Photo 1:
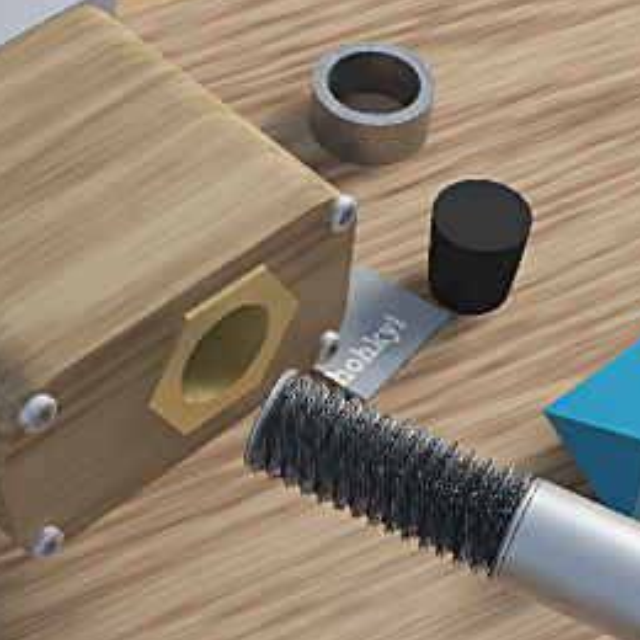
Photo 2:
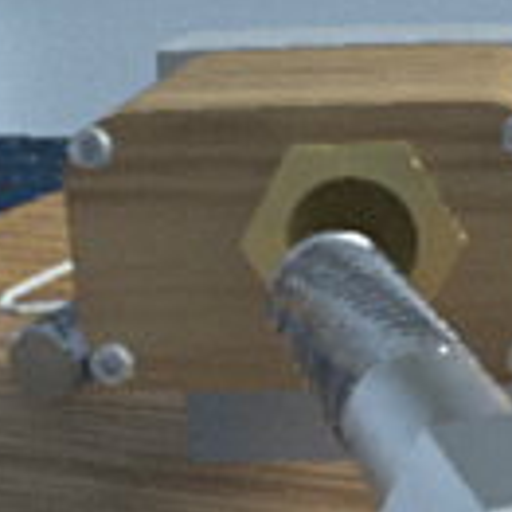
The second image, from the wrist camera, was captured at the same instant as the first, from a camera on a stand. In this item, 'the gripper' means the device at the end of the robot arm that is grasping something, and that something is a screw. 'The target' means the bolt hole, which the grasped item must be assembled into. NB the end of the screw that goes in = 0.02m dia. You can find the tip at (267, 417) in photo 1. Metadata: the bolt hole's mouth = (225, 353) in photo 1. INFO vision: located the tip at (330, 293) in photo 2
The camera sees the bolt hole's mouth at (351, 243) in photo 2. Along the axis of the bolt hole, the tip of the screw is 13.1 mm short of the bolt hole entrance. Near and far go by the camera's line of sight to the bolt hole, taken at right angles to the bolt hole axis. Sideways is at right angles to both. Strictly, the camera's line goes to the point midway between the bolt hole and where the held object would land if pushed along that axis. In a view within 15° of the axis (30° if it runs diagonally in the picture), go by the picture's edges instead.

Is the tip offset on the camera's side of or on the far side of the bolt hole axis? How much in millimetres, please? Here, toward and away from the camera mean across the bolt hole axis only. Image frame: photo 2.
4.6 mm to the far side

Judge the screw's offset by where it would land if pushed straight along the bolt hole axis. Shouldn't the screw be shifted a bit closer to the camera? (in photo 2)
Yes

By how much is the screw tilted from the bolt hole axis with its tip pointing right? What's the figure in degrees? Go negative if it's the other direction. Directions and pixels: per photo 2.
-20

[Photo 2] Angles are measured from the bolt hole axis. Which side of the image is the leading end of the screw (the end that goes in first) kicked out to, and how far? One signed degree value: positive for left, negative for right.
20°
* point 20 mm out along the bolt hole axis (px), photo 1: (304, 420)
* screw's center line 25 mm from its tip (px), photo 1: (397, 476)
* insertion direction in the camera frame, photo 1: [-0.68, -0.58, 0.45]
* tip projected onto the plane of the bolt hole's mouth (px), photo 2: (340, 268)
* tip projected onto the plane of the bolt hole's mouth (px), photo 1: (216, 374)

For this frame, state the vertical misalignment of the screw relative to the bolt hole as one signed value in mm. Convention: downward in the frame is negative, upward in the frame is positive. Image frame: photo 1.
-3.8 mm
